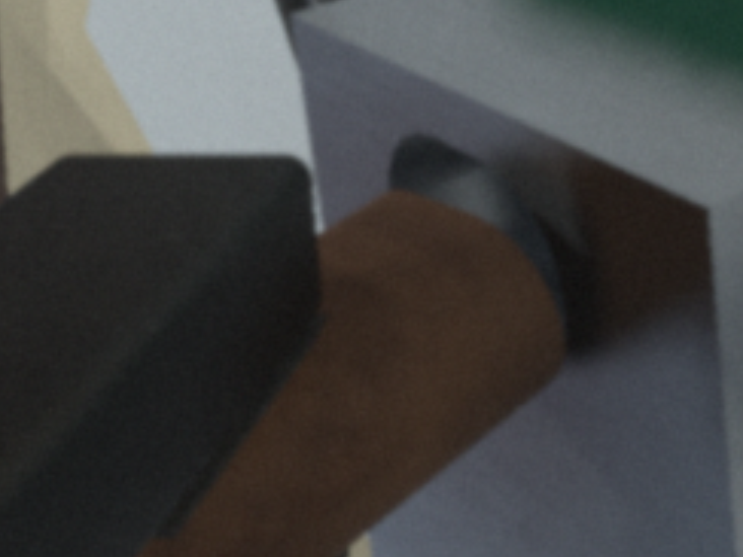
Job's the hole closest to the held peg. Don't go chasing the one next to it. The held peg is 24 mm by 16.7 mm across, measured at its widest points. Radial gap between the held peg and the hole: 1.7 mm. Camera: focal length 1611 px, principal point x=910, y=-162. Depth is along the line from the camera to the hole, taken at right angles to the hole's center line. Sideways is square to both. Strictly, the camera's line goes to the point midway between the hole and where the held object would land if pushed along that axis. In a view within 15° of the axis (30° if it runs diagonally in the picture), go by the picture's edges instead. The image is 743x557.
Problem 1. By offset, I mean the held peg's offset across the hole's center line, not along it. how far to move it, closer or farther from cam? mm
farther, 3.9 mm
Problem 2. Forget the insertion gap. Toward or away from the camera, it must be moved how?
Away from the camera
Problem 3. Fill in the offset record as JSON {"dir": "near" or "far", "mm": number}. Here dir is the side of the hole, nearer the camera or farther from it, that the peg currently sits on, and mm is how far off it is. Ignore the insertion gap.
{"dir": "near", "mm": 3.9}
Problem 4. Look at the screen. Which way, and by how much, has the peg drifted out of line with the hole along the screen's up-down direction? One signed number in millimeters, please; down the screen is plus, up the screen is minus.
+2.3 mm
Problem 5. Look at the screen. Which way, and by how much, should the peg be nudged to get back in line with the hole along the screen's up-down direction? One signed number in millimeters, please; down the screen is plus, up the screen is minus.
-2.3 mm
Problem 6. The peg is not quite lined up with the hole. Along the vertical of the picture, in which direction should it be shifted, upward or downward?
Upward
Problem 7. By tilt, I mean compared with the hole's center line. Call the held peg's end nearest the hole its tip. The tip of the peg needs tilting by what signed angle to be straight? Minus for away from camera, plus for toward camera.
+3°
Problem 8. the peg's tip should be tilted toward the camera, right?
yes
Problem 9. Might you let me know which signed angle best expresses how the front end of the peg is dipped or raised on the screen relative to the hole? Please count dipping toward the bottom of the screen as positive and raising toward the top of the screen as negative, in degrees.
-10°
